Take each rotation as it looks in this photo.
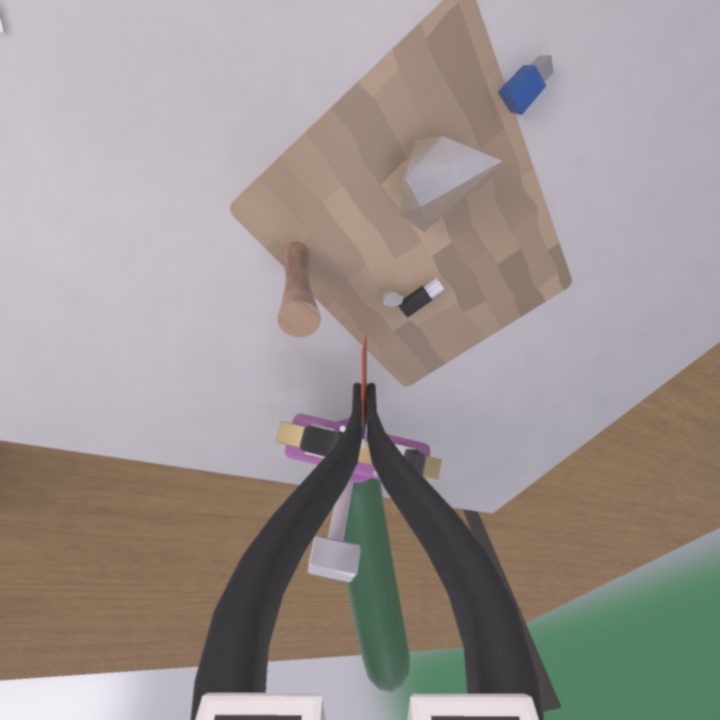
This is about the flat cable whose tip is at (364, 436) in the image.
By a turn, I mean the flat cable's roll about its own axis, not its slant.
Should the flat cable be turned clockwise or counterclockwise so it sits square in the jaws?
Counterclockwise
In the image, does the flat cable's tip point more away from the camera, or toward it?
Away
